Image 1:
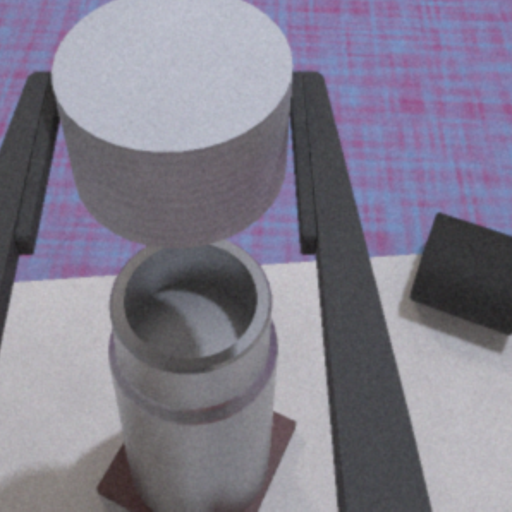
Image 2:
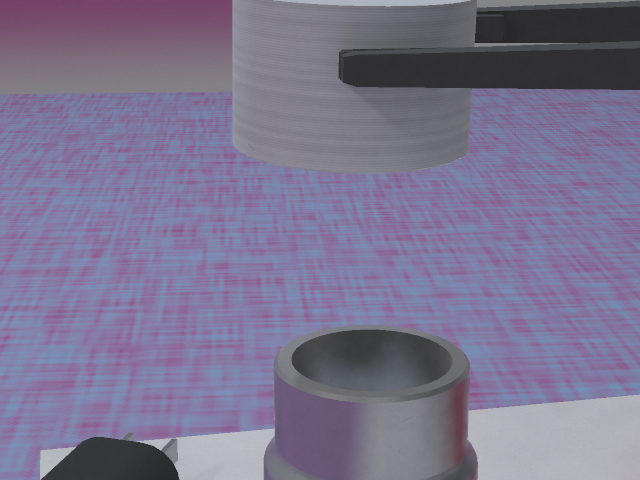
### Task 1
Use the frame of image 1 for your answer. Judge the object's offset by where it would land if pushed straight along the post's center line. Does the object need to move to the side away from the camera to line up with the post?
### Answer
No
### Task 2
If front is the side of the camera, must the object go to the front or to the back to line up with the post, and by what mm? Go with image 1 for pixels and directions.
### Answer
To the front, 4.2 mm.
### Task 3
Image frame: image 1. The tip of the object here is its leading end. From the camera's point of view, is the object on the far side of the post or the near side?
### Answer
The far side
